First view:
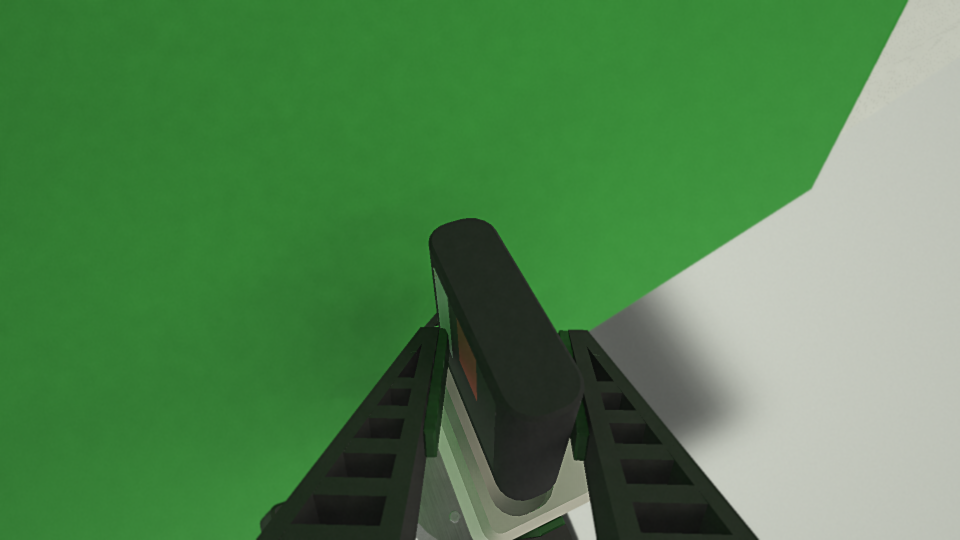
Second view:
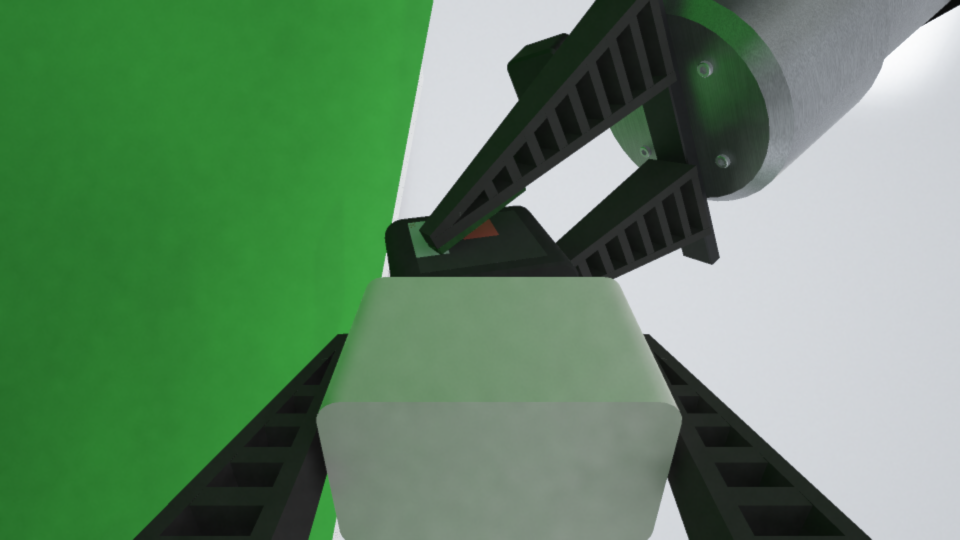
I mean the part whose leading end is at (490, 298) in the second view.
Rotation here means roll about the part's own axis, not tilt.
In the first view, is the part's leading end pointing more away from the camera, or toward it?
Away
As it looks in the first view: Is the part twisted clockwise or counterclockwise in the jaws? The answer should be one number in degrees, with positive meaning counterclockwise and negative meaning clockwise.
23
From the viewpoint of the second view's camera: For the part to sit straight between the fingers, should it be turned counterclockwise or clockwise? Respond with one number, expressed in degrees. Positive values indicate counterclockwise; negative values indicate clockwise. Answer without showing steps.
23
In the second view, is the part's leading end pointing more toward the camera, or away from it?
Toward
